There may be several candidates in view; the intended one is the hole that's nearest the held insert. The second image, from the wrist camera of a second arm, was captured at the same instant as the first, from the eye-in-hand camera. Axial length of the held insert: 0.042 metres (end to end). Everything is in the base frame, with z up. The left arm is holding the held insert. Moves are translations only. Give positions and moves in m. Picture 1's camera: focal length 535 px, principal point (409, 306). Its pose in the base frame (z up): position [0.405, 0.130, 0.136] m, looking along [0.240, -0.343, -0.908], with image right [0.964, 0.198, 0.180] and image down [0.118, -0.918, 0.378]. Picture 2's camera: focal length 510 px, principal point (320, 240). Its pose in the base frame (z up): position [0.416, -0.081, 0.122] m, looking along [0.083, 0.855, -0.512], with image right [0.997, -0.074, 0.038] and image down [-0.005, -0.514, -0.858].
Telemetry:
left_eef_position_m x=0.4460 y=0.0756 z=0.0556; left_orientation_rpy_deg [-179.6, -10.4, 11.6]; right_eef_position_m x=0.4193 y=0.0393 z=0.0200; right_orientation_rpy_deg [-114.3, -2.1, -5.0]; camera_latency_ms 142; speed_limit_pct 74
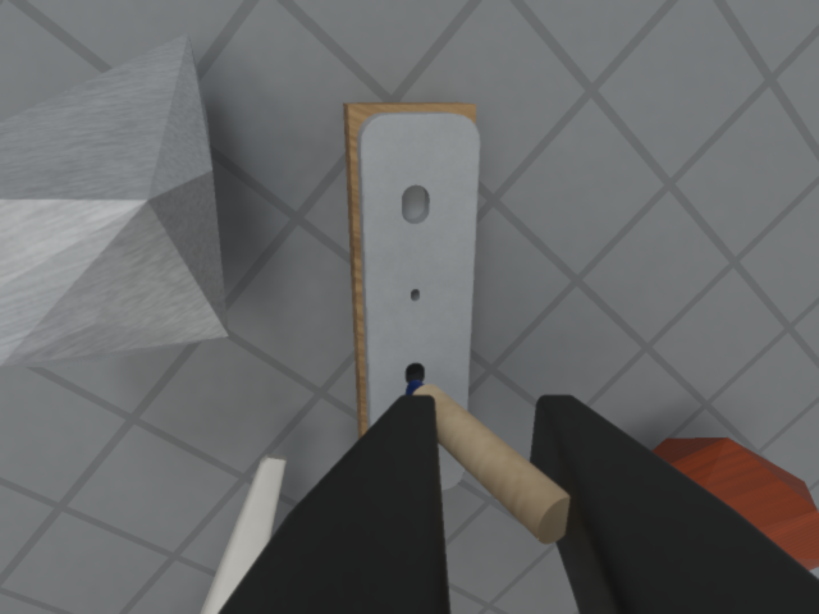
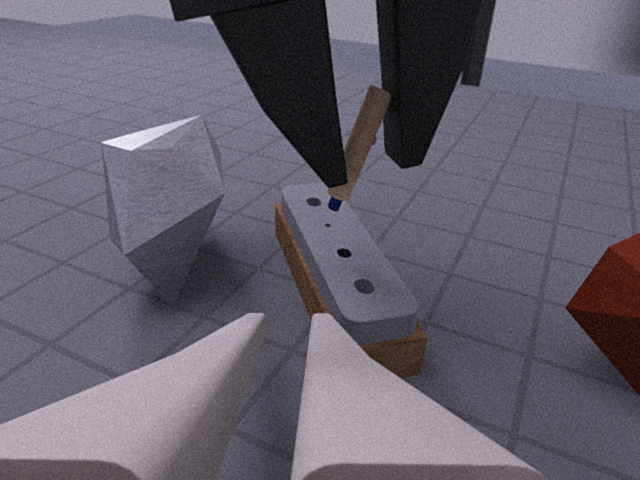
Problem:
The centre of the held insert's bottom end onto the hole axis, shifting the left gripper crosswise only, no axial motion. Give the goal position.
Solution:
x=0.4504 y=0.0713 z=0.0556
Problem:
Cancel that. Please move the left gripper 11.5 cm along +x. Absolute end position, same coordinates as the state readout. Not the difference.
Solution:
x=0.5610 y=0.0756 z=0.0556
